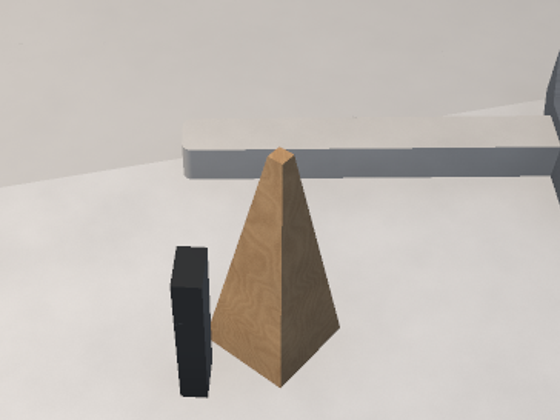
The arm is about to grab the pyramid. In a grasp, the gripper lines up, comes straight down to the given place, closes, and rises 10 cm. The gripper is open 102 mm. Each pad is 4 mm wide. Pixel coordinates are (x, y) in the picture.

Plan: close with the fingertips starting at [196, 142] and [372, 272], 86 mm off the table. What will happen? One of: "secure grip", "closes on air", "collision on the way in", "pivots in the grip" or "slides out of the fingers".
secure grip
